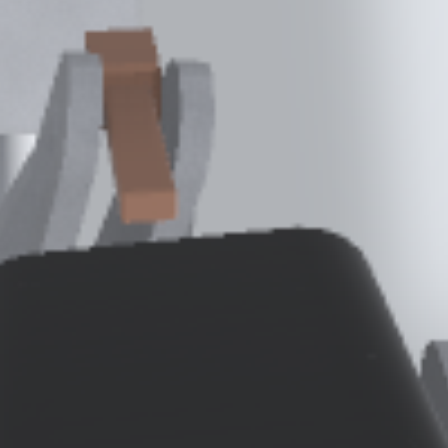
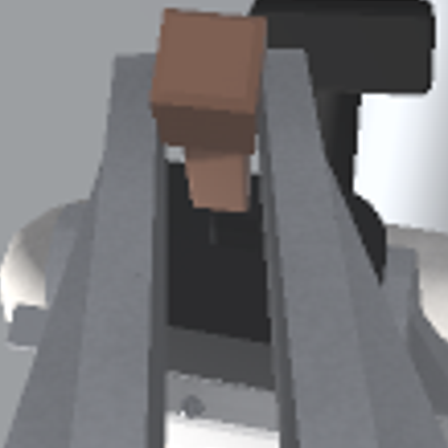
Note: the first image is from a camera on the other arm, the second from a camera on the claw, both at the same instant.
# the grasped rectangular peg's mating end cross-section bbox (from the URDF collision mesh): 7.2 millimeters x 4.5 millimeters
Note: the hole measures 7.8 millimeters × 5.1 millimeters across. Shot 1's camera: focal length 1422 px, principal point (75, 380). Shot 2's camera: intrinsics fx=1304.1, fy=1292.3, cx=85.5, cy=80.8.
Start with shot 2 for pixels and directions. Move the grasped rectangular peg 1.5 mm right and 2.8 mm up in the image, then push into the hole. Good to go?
No. Twist the grasped rectangular peg 2.3° clockwise, as seen from its back end. Then make that move, and push it straight in.

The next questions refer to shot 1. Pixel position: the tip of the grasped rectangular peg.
(148, 207)

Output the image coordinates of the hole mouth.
(167, 316)

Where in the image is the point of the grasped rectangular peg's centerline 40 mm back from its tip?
(121, 78)

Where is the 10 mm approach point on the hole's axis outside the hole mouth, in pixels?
(157, 268)

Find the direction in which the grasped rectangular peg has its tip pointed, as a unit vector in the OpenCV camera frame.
[0.06, 0.58, -0.81]

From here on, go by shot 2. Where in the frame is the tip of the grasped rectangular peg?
(221, 193)

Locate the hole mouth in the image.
(235, 231)

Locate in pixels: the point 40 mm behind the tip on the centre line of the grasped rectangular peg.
(210, 83)

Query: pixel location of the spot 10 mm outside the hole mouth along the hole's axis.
(234, 213)

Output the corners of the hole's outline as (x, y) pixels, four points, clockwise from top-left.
(213, 211), (264, 219), (258, 251), (207, 243)

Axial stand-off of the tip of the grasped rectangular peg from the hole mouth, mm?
29.7 mm

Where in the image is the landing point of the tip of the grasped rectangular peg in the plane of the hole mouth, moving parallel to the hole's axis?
(226, 249)

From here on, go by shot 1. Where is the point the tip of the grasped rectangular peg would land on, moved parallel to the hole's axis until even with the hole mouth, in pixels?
(177, 338)

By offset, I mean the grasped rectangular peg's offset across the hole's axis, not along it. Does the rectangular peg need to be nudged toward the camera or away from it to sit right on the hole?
Toward it

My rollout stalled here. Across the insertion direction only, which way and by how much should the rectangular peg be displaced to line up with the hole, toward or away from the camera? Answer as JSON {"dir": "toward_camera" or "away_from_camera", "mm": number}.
{"dir": "toward_camera", "mm": 3.1}
